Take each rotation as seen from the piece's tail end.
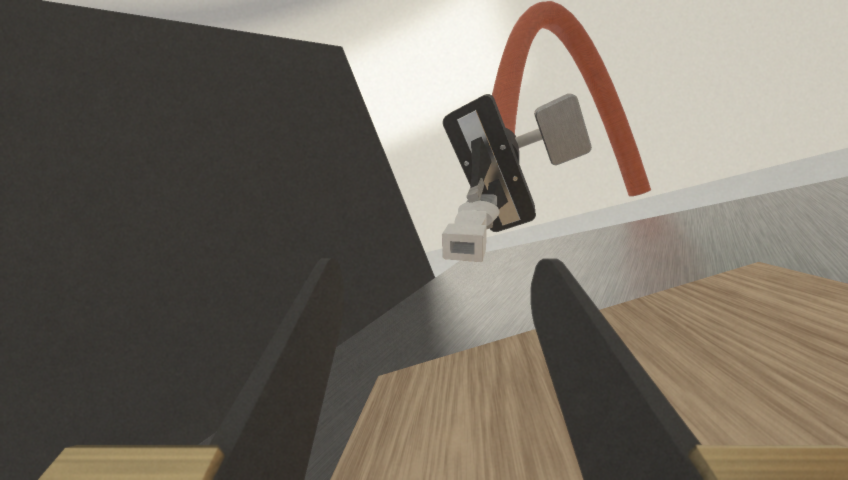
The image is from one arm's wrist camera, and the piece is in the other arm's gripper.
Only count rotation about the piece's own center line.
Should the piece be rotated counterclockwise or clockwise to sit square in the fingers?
clockwise
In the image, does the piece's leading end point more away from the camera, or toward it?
toward
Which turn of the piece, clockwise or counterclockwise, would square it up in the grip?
clockwise
